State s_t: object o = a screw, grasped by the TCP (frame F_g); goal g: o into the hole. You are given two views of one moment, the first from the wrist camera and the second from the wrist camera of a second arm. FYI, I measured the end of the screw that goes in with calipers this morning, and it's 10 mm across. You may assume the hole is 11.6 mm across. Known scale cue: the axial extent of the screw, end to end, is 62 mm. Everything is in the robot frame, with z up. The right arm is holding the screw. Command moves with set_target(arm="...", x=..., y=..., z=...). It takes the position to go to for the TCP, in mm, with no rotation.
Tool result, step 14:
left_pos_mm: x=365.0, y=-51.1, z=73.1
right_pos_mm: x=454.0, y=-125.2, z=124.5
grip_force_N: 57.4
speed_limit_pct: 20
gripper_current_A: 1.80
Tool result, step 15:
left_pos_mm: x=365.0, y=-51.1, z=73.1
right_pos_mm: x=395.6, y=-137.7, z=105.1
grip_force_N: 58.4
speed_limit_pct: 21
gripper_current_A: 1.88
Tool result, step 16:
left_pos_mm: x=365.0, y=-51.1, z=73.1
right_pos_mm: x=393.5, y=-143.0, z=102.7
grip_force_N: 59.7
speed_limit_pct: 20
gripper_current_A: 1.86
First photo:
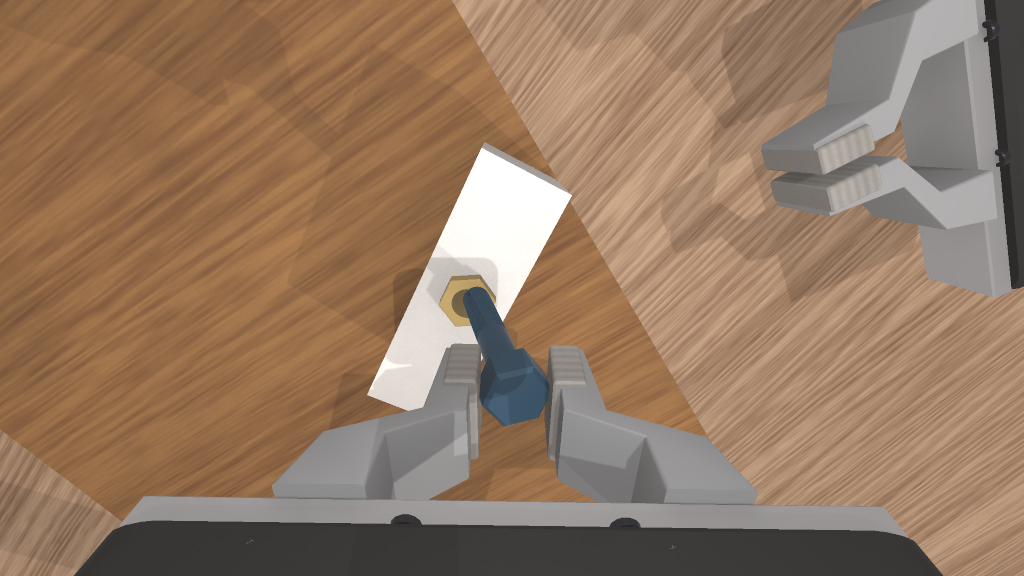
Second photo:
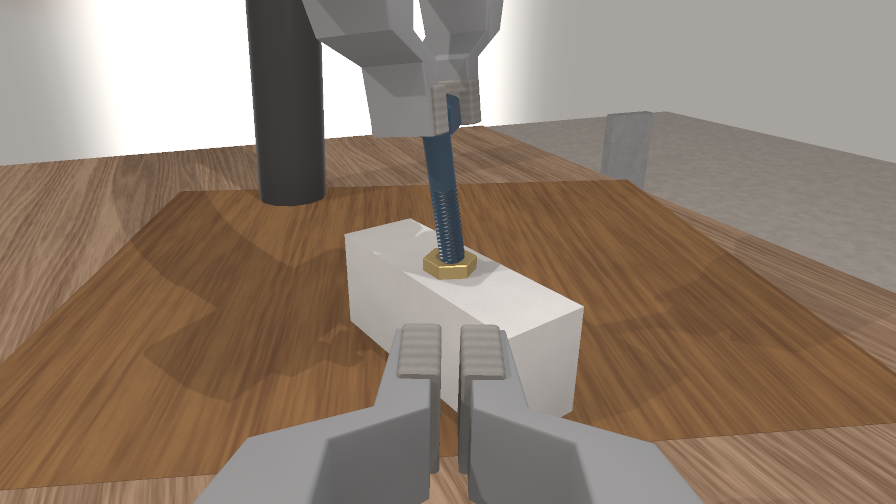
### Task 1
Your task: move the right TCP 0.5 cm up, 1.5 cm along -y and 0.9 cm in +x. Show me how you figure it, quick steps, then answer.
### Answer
Now at x=393.5, y=-143.0, z=102.7
Move by x=9.0, y=-15.0, z=5.0
x: 393.5 + 9.0 = 402.5
y: -143.0 - 15.0 = -158.0
z: 102.7 + 5.0 = 107.7
=> set_target(arm="right", x=402.5, y=-158.0, z=107.7)
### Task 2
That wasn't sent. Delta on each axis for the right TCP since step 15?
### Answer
x=-2.1, y=-5.3, z=-2.4
